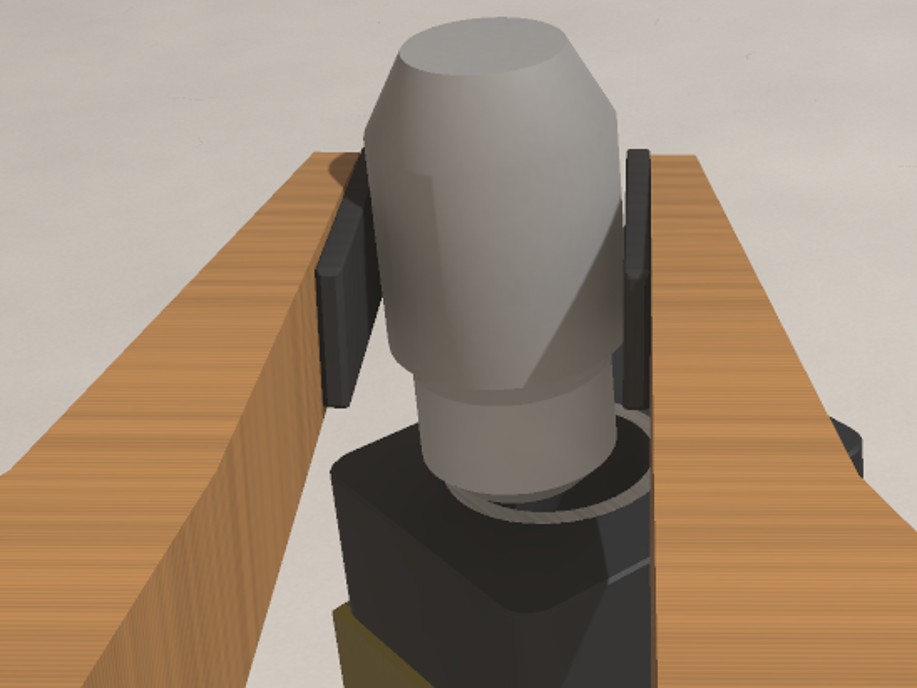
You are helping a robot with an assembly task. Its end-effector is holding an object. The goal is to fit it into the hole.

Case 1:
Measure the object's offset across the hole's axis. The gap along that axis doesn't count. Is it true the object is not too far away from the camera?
Yes
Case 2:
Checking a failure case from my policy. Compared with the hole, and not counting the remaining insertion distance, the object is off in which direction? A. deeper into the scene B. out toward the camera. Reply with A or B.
B
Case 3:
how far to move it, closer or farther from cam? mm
farther, 5 mm
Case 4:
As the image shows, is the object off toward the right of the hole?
No
